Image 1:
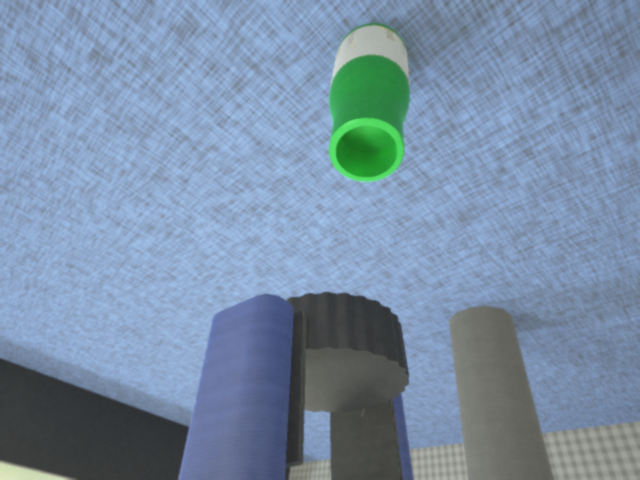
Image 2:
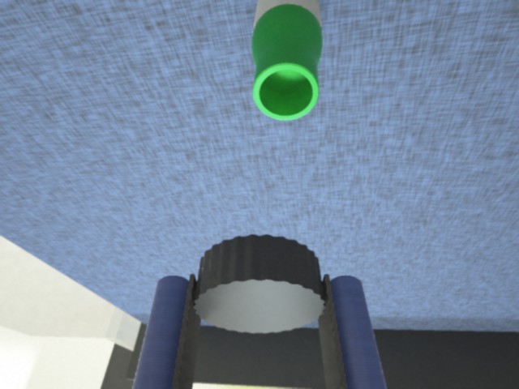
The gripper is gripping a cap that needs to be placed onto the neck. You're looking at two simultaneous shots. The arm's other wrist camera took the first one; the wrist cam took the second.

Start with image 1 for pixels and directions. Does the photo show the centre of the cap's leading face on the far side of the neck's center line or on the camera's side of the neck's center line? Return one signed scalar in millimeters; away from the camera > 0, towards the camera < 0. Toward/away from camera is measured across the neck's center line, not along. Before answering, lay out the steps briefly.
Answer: Image 1: leading end at (328, 333), neck at (366, 153)
Image 2: leading end at (259, 268), neck at (285, 94)
Let g be the gap along the axis, d the offset away from image 1's camera, and s the offset to the right in image 1
s ≈ -7.0 mm
In image 1 it looks 43.5 mm out along the axis: 0.57 g + 0.82 d + 0.03 s = 43.5
In image 2 it looks -6.7 mm across the axis (right is positive): 0.8 d + 0.6 s = -6.7
Solving: g = 81.2 mm, d = -3.1 mm
Answer: -3.1

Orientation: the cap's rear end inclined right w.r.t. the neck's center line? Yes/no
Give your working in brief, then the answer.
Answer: Leading end at (328, 333)
10 mm back along its center line: (328, 372)
If it were straight, that would be at (323, 372)
The difference has a component of 4.9 px right
At about 4.37 px/mm, that's 4.9 / 4.37 = 1.1 mm
Its rear end leans asin(1.1 / 10) = 6° that way, so its leading end points left
Answer: yes
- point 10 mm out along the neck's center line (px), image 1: (365, 168)
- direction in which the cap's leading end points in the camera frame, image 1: [0.00, -0.74, 0.67]
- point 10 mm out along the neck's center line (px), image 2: (285, 108)
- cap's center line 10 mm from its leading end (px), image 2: (259, 300)
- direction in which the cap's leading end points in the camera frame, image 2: [0.00, -0.74, 0.67]
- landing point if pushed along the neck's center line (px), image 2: (270, 101)
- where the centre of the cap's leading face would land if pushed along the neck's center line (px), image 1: (348, 145)

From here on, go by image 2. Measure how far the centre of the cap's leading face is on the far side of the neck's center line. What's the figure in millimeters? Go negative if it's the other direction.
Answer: 3.9

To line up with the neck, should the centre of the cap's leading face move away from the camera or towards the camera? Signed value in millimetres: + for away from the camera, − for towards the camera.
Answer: -3.9
